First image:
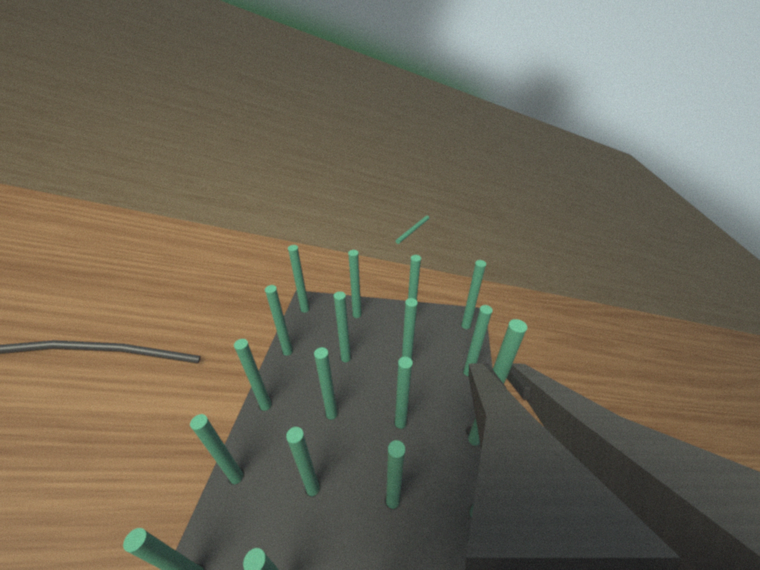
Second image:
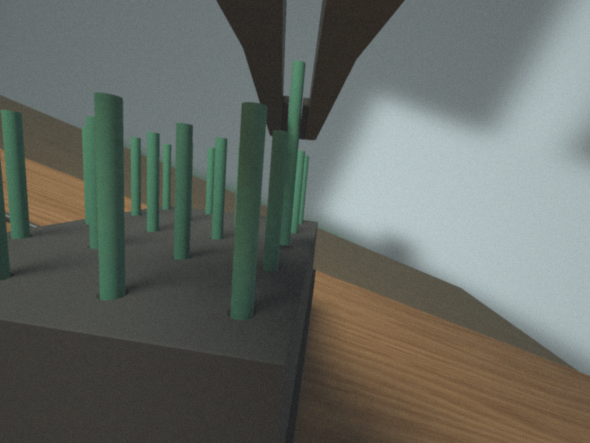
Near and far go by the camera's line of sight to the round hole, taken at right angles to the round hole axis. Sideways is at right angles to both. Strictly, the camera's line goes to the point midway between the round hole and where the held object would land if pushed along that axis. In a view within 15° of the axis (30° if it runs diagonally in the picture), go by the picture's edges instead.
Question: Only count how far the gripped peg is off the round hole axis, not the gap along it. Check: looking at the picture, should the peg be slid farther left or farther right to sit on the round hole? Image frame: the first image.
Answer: Farther left
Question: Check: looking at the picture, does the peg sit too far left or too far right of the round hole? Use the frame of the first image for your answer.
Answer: Too far right
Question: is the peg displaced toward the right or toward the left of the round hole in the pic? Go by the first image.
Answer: toward the right
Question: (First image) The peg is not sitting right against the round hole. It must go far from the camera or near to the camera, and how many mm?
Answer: Far from the camera, by 4.2 mm.
